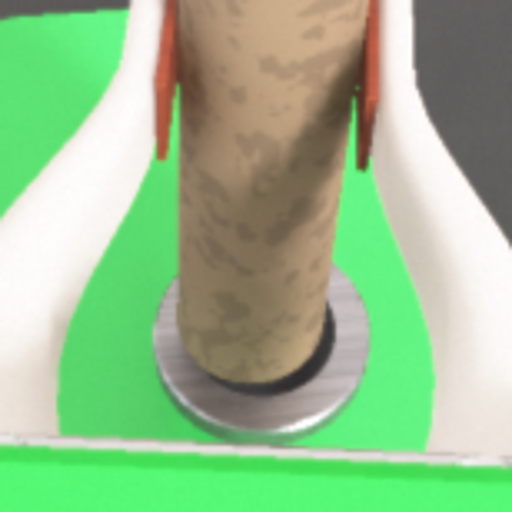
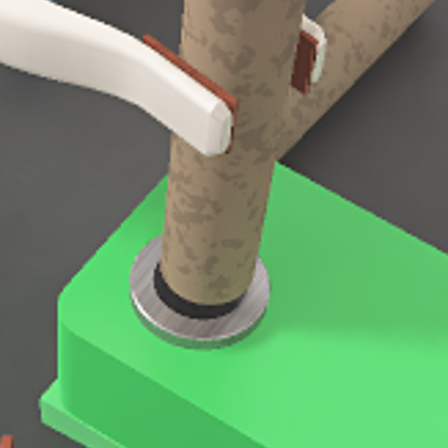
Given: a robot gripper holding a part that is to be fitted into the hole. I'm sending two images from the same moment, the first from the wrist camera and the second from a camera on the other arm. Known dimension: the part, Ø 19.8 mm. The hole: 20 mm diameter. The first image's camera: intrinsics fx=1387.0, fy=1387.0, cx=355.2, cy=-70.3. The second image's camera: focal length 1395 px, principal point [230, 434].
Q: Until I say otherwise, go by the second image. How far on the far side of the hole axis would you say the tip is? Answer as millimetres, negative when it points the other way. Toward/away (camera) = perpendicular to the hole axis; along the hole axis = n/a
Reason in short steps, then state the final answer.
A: The second image: tip at [207, 269], hole at [200, 280]
The first image: tip at [250, 319], hole at [263, 328]
Let g be the gap along the axis, d the offset away from the second image's camera, and s the offset to the right in the second image
s ≈ 1.1 mm
In the second image it looks 2.6 mm out along the axis: 0.6 g + 0.8 d = 2.6
In the first image it looks 1.1 mm out along the axis: 0.5 g - 0.53 d + 0.68 s = 1.1
Solving: g = 2.3 mm, d = 1.5 mm
=> 1.5

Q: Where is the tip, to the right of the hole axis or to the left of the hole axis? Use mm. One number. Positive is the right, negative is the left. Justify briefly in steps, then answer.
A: Tip at [207, 269], hole at [200, 280]
Gap along the axis ≈ 2.3 mm
Pushed straight in, it lands at [206, 275]
Its miss has a component of 5.1 px to the right
Scale that way ≈ 4.74 px/mm
Offset = 5.1 / 4.74 = 1.1 mm
=> 1.1

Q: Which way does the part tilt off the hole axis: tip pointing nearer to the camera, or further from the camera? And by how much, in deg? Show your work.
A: If it were straight, the part would be seen about 38° from end-on
It's seen about 38° from end-on
Its rear end leans 38 - 38 = 0°
=> 0°
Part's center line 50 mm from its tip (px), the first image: [267, 81]
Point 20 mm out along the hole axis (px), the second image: [208, 220]
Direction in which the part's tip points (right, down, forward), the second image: [-0.10, 0.51, 0.86]
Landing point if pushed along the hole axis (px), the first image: [249, 328]
